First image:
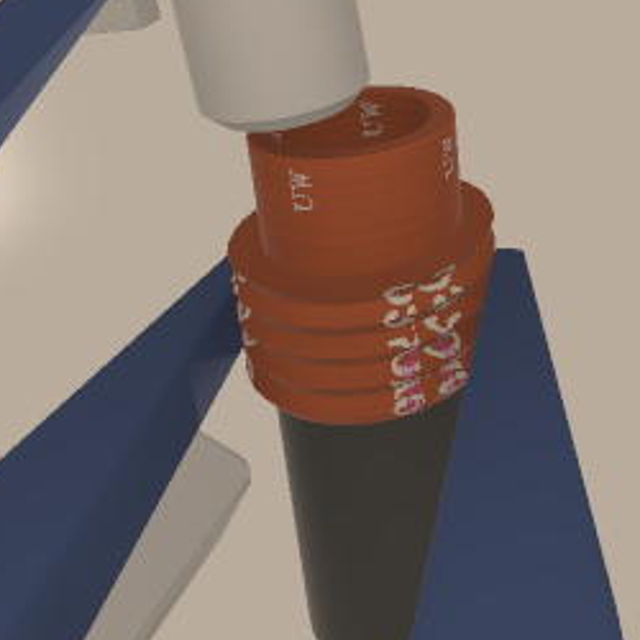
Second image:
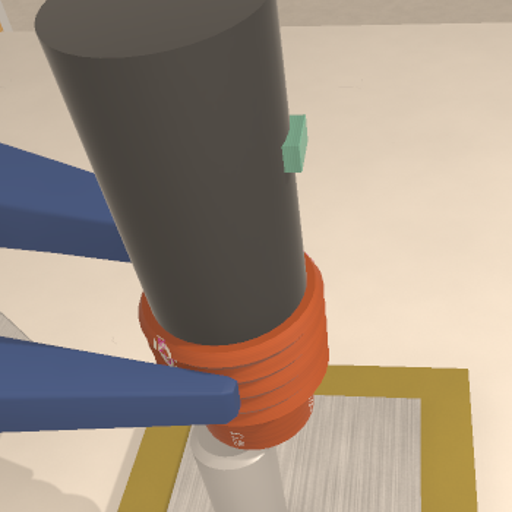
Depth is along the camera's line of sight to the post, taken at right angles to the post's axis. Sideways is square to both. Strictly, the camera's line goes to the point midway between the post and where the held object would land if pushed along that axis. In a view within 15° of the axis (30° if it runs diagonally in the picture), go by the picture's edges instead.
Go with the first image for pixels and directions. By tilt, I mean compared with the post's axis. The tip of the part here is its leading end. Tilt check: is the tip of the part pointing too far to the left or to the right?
right
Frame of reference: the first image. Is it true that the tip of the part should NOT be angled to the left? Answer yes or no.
no
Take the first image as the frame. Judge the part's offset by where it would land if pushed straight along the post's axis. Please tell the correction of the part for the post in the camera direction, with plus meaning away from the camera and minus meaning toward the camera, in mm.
-3.4 mm
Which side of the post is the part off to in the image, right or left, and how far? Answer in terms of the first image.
Right, 6.7 mm
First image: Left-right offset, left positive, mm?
-6.7 mm
